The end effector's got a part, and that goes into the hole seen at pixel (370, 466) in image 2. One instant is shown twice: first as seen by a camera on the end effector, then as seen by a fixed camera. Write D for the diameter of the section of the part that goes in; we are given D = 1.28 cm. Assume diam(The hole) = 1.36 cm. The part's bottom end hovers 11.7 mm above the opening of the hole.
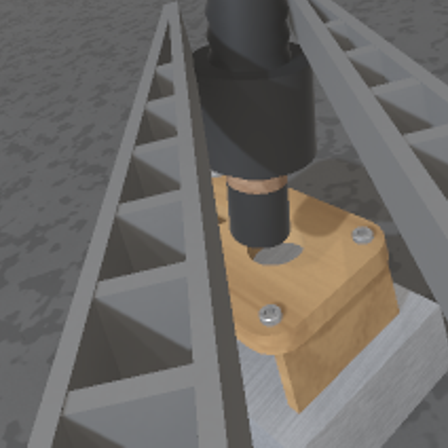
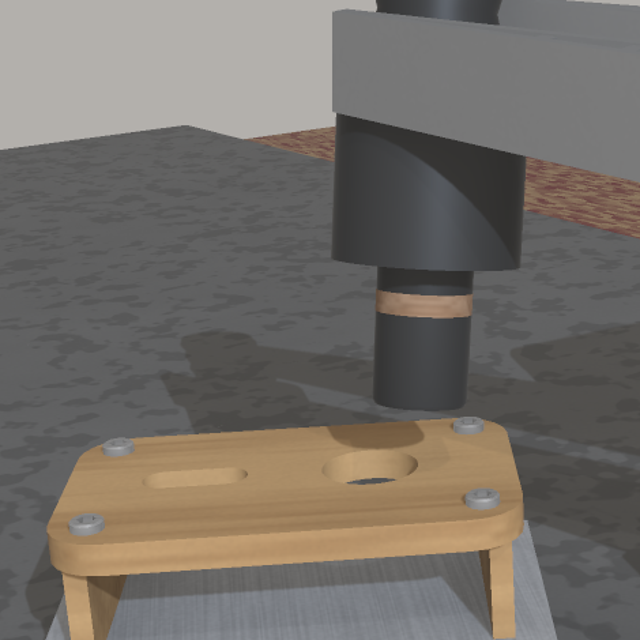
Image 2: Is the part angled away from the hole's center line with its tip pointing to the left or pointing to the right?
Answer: left
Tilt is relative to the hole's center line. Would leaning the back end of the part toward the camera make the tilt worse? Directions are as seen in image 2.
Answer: No
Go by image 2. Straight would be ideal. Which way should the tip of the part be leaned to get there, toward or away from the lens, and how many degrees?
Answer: Away from the lens, 9°
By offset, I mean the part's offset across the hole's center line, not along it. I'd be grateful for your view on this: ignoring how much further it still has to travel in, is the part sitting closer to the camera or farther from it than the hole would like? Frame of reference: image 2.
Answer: closer
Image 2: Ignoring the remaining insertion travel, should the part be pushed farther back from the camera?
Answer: Yes.
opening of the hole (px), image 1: [275, 245]
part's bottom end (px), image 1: [260, 231]
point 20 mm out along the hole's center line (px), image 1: [254, 167]
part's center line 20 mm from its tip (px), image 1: [254, 142]
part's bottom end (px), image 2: [419, 403]
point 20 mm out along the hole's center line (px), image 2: [360, 329]
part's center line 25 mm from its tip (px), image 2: [428, 215]
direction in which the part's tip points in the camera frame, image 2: [-0.05, 0.99, 0.15]
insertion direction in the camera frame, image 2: [0.04, 0.95, 0.31]
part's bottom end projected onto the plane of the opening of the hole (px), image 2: [424, 484]
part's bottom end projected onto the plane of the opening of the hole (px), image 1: [273, 278]
